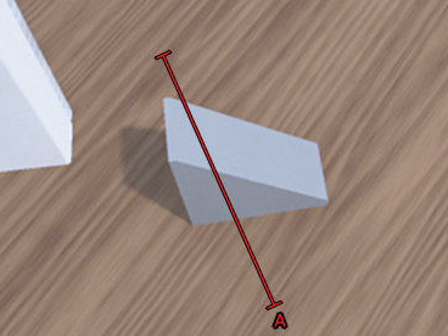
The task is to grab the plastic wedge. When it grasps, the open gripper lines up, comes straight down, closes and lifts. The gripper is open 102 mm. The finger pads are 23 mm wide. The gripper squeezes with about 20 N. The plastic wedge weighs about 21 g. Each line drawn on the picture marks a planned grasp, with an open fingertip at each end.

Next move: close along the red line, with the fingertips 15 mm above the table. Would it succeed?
Yes
